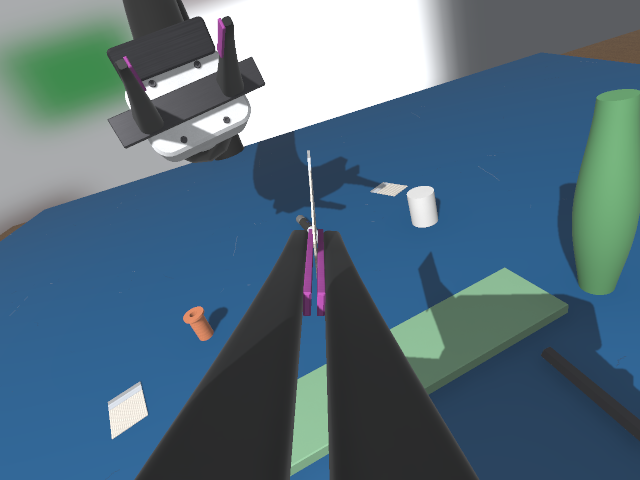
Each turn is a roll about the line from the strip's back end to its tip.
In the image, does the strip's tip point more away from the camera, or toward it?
Away

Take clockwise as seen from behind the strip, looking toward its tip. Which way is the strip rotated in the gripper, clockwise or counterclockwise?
Counterclockwise

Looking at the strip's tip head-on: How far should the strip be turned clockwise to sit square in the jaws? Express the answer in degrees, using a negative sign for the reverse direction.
-5
